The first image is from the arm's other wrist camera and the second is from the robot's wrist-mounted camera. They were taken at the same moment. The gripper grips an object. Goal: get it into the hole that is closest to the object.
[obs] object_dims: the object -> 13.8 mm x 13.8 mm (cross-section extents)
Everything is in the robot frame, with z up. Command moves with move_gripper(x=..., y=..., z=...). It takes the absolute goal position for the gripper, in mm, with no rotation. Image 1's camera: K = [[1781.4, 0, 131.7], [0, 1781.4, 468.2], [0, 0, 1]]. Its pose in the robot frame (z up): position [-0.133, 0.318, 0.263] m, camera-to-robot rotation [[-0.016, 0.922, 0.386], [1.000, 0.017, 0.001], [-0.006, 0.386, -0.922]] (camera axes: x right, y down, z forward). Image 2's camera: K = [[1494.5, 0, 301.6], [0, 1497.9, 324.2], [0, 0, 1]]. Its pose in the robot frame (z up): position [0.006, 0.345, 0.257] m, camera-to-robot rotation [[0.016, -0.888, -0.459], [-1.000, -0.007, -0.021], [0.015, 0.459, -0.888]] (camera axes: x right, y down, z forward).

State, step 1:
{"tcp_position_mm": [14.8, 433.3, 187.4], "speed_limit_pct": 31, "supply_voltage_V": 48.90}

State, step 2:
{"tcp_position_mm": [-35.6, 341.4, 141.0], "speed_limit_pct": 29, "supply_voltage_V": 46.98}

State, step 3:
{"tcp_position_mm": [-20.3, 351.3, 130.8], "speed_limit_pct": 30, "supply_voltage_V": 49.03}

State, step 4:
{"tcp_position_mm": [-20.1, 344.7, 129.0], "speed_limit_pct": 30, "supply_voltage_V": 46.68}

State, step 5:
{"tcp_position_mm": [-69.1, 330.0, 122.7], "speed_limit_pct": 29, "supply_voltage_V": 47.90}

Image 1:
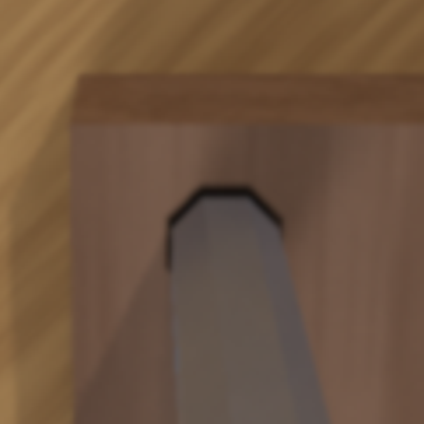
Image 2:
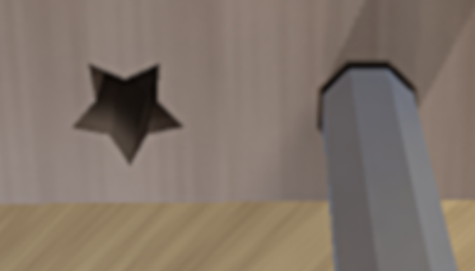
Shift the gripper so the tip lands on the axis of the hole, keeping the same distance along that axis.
move_gripper(x=-69.4, y=330.0, z=122.7)

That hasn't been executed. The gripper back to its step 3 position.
move_gripper(x=-20.3, y=351.3, z=130.8)
